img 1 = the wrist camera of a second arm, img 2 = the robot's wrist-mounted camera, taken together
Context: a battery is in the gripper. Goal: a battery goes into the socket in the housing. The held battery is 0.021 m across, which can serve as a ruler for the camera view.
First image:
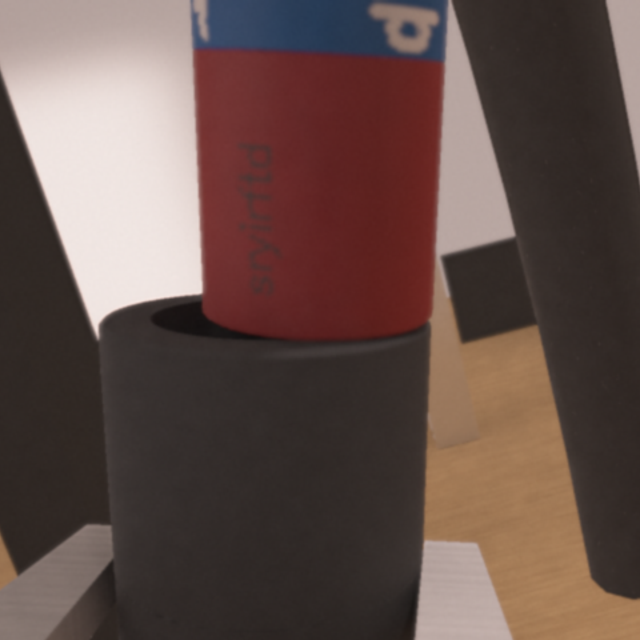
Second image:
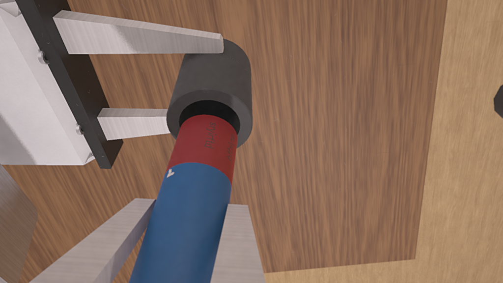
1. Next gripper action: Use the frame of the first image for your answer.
Tilt the battery's back end 4.3 degrees to the far side, pivoting on its tip. Move the battery 4.6 mm left and 1.7 mm to the far side. Then push it straight in.
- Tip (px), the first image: [319, 311]
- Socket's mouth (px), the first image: [270, 316]
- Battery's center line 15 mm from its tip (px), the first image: [320, 144]
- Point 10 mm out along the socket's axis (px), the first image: [268, 208]
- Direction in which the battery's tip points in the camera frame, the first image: [-0.05, 0.94, 0.32]
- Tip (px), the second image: [208, 136]
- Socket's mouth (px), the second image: [209, 124]
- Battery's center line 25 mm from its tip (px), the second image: [196, 192]
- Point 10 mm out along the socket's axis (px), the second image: [207, 144]
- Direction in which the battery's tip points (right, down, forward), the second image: [0.04, -0.69, 0.73]
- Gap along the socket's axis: 0.8 mm
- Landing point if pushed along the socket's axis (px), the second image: [208, 135]
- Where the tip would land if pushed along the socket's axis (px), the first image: [319, 319]

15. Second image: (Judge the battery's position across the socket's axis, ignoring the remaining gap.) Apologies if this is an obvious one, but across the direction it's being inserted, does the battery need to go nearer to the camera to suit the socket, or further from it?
nearer
